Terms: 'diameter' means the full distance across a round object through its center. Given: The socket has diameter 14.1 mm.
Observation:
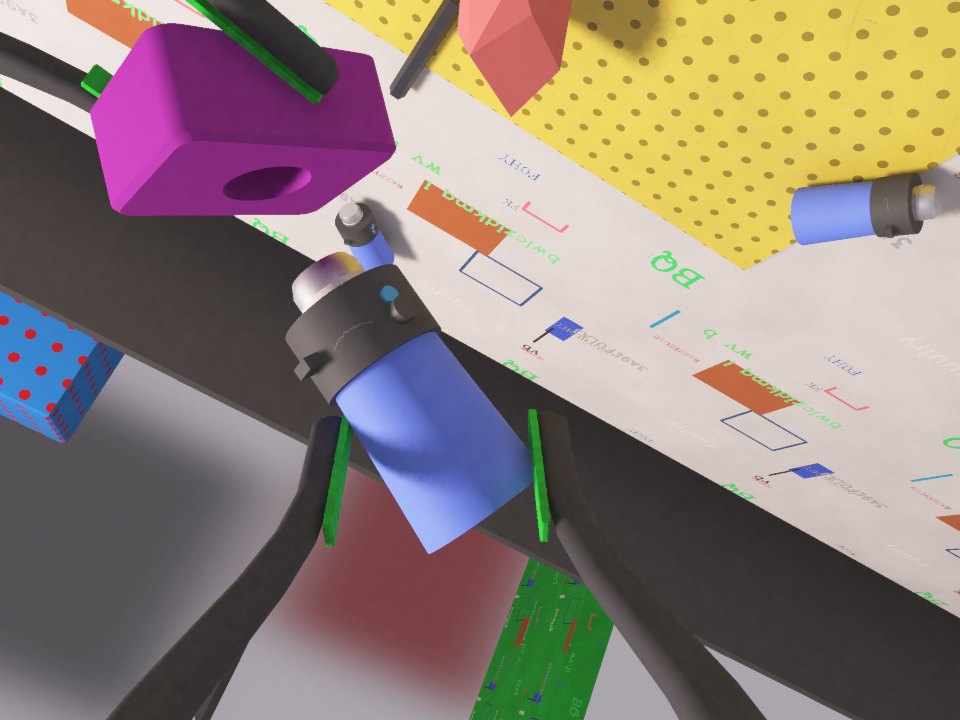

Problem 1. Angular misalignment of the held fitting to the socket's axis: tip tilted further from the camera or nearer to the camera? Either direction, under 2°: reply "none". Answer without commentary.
further
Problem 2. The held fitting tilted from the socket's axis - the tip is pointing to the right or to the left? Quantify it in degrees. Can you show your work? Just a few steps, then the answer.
Tip at (319, 271)
50 mm back along its center line: (482, 505)
If it were straight, that would be at (388, 548)
The difference has a component of 99.9 px to the right
At about 5.83 px/mm, that's 99.9 / 5.83 = 17.1 mm
Its rear end leans asin(17.1 / 50) = 20° that way, so its tip points to the left
Final answer: left, 20°
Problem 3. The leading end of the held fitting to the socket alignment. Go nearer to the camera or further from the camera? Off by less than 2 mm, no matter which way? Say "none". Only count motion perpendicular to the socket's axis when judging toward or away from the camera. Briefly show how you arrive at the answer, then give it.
Tip at (319, 271), socket at (267, 184)
Gap along the axis ≈ 12.1 mm
Pushed straight in, it lands at (303, 206)
Its miss has a component of 28.4 px further from the camera
Scale that way ≈ 1.96 px/mm
Offset = 28.4 / 1.96 = 14.5 mm
Final answer: nearer
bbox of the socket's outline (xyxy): [222, 166, 311, 200]
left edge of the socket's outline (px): (223, 192)
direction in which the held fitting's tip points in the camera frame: [-0.58, -0.81, 0.09]
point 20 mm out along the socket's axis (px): (297, 305)
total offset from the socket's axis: 15.3 mm
